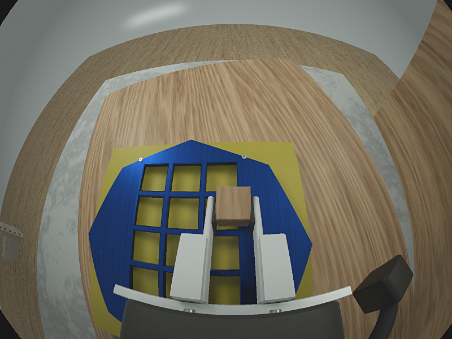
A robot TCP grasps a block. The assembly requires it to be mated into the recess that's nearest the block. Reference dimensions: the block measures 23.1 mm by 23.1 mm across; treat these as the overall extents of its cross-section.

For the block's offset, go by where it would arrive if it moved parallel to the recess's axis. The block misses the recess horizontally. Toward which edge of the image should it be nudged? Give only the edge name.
left
